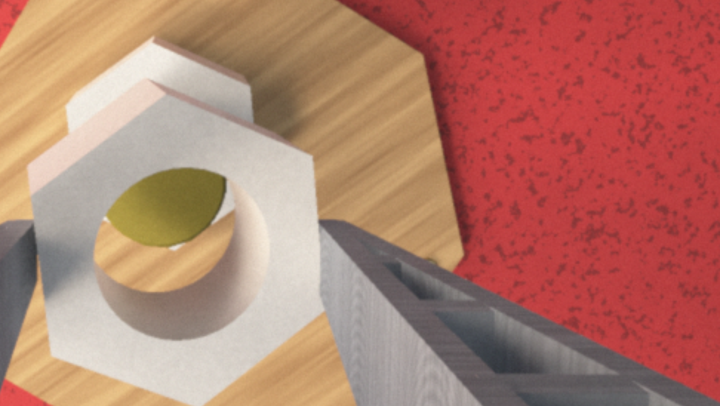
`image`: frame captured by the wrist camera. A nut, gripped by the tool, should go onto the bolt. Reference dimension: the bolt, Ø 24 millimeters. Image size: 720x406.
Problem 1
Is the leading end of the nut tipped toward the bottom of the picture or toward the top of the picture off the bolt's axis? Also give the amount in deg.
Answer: 0 deg
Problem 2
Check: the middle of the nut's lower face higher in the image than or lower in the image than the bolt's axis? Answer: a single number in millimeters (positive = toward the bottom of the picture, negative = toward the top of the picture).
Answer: 1.1
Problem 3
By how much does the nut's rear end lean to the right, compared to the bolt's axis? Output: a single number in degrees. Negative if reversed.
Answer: 10
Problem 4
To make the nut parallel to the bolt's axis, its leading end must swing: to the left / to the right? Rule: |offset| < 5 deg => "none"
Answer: Right
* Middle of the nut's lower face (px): [159, 217]
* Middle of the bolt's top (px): [160, 183]
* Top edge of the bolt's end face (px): [160, 122]
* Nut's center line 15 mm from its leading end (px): [176, 244]
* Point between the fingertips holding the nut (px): [176, 249]
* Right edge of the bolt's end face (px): [223, 183]
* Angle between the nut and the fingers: 10 deg
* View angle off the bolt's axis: 13 deg
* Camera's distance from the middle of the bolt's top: 16.9 cm
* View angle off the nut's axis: 17 deg
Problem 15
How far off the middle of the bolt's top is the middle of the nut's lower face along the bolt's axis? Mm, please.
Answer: Unclear when looking along the axis: roughly 15 to 33 mm. A side view would help.
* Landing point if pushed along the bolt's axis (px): [161, 190]
